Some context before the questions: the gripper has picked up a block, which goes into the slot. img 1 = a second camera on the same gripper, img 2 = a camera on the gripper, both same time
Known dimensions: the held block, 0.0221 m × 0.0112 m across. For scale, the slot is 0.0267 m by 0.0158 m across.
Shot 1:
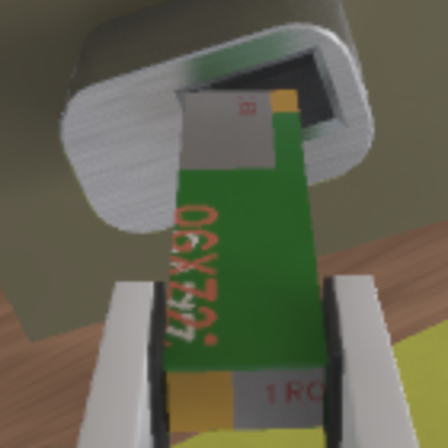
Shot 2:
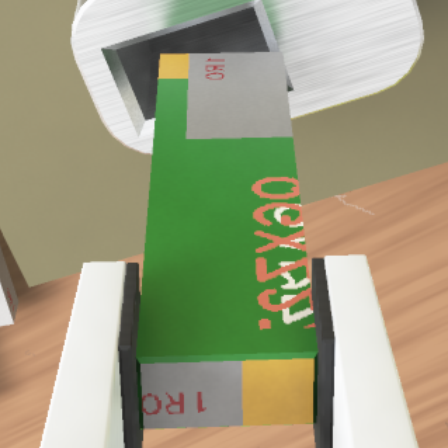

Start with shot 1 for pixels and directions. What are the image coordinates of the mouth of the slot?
(262, 109)
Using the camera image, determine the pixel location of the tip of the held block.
(241, 114)
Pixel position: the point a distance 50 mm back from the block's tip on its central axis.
(243, 259)
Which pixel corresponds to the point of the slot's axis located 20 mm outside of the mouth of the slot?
(264, 158)
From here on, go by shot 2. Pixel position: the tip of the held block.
(222, 79)
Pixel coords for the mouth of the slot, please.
(198, 69)
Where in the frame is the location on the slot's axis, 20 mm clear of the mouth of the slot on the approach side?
(197, 123)
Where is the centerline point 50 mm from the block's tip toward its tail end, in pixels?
(225, 238)
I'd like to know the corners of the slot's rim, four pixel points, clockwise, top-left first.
(114, 54), (253, 11), (280, 84), (145, 126)
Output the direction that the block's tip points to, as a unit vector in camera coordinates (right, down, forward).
[-0.05, -0.40, 0.92]
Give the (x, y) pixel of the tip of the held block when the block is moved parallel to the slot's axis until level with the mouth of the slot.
(222, 71)
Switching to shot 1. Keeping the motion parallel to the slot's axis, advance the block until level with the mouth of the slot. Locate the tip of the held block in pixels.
(240, 107)
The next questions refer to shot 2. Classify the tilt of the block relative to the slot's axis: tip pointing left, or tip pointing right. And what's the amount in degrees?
0°
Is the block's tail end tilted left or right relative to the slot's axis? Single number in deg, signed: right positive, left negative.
0
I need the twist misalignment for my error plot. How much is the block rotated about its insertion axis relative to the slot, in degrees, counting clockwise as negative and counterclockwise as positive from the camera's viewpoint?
-18°
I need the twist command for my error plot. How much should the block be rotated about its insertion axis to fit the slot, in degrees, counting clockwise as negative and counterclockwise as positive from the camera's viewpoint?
18°
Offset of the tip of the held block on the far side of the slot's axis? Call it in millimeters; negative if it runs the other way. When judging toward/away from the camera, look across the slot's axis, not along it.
0.4
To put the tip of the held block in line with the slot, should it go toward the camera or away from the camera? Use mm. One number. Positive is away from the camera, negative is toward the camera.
-0.4
